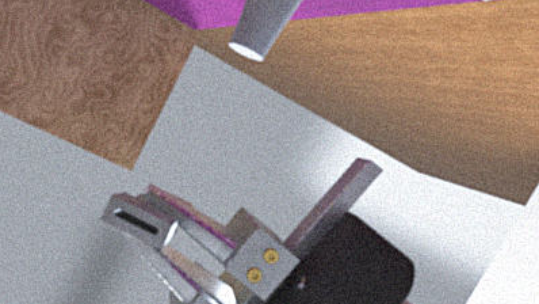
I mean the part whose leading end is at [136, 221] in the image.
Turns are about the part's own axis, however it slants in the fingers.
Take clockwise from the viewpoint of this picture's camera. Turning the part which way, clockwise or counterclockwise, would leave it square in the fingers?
Clockwise
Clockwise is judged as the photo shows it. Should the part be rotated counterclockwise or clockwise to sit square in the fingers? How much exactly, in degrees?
14° clockwise
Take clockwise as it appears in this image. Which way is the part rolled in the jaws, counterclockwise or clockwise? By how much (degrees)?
14° counterclockwise
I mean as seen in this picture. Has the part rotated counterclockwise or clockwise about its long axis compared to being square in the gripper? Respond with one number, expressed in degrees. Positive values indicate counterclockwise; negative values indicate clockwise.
+14
